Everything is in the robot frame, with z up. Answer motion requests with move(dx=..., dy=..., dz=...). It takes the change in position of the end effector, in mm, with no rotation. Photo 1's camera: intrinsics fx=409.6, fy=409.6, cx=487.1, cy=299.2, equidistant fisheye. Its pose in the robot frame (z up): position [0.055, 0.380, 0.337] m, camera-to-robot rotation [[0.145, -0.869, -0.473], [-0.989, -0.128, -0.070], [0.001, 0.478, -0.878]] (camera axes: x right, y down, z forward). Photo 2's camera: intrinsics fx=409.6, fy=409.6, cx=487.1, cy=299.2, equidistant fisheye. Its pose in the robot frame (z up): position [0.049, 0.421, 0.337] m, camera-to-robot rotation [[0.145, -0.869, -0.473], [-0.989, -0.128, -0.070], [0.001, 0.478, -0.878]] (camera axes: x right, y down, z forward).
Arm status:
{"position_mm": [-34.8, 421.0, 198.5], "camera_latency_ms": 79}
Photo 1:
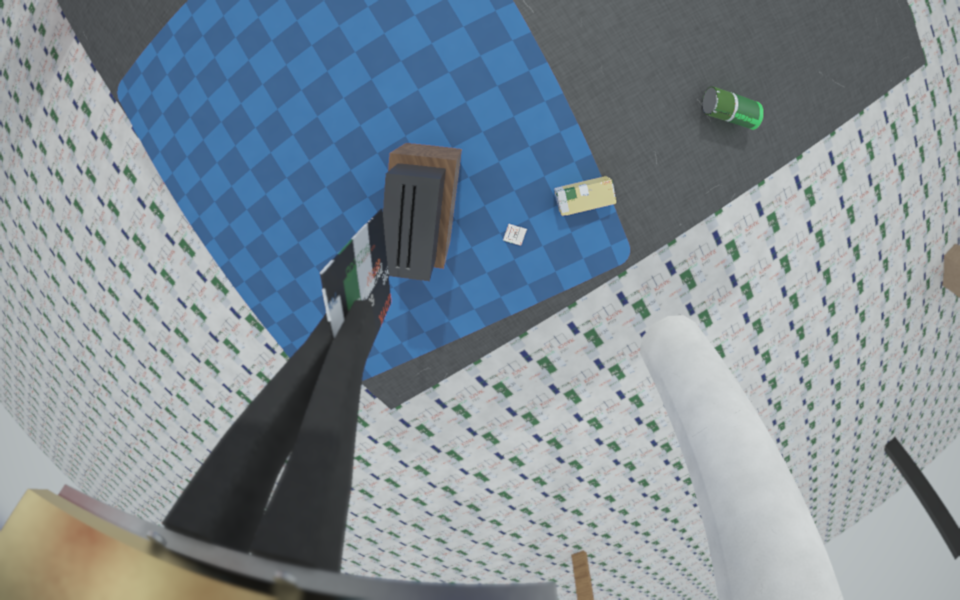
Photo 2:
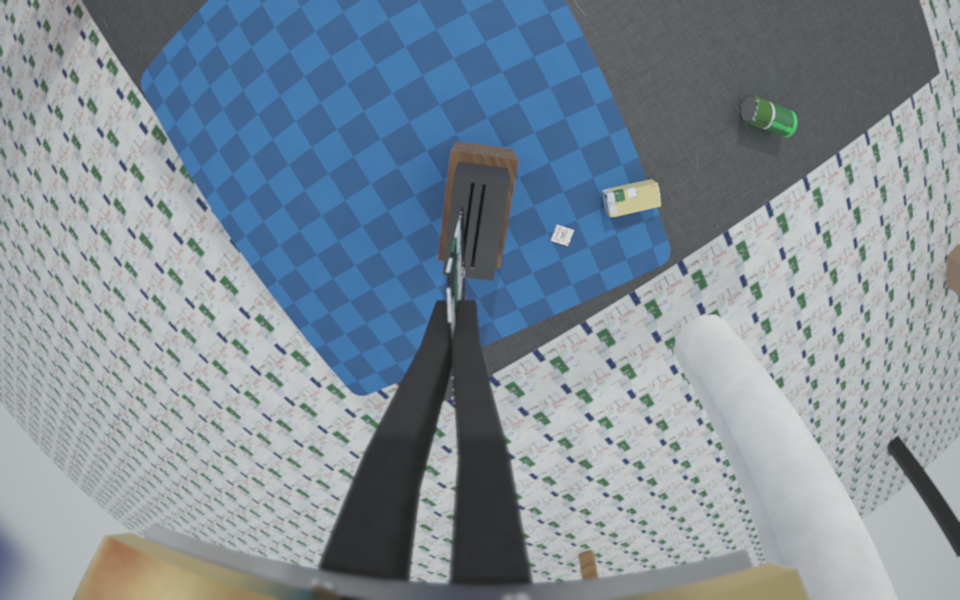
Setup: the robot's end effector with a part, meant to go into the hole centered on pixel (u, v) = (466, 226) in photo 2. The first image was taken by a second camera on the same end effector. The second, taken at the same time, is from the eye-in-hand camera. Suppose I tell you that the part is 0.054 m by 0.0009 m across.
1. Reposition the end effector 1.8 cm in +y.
move(dx=0.0, dy=18.0, dz=0.0)
